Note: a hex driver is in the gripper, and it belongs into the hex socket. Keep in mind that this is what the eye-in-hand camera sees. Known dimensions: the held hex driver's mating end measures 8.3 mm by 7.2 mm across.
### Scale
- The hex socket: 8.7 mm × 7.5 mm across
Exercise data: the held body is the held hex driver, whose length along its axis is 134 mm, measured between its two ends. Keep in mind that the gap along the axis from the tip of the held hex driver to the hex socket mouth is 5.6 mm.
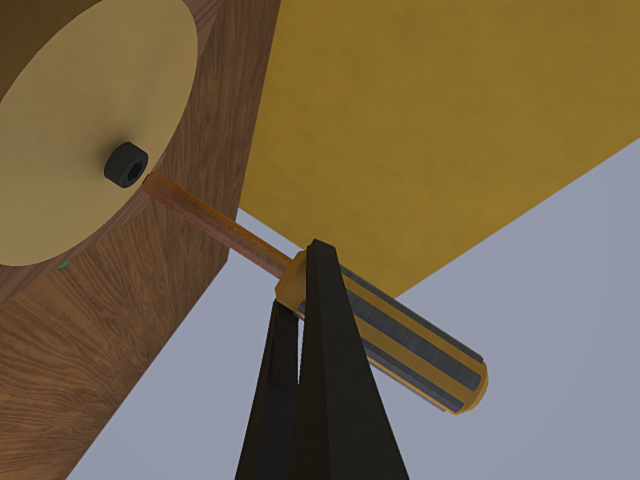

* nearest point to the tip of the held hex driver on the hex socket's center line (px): x=149, y=179
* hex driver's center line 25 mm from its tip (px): x=209, y=219
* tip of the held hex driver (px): x=148, y=179
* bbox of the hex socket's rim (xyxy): [127, 160, 142, 181]
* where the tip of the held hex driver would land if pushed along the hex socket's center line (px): x=134, y=170

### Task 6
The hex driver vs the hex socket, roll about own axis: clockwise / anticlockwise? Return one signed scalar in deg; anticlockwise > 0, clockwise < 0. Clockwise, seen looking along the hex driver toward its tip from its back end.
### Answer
-0.4
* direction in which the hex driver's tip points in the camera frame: [-0.84, -0.55, -0.02]
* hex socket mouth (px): x=135, y=170
